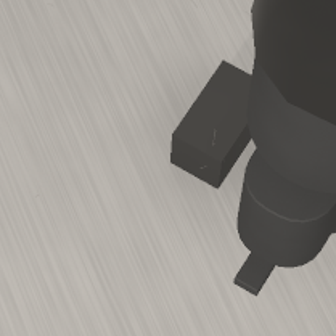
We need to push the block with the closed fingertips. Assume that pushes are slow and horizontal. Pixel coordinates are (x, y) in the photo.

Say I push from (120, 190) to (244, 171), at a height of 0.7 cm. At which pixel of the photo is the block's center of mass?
(220, 124)

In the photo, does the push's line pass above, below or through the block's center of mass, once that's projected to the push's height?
Below it

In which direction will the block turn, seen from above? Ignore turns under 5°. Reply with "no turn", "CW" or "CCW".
CCW
